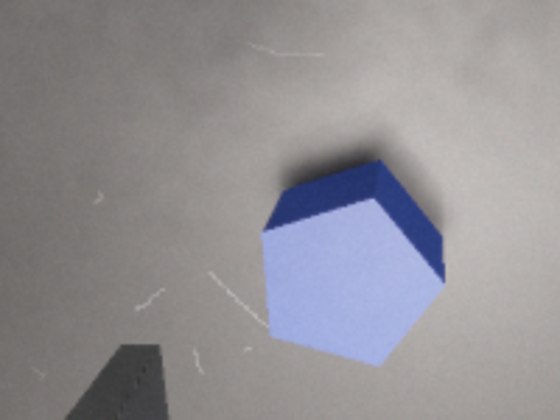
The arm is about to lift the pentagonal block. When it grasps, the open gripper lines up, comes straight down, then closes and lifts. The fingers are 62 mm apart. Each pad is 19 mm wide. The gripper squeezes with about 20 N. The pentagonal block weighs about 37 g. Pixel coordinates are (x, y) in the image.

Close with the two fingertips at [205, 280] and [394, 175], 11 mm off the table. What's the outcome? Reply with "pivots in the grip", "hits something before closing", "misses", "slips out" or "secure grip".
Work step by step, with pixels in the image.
Way in: clear.
The fingers overlap it by 16 mm from their tips.
Width at the pads: 39 mm
Once gripped, the pads press on it about 20° from head-on.
Weight: about 37 g
Center of mass: [351, 259], 15 mm horizontally from the middle of where it's gripped
The pads can hold that.
Answer: secure grip
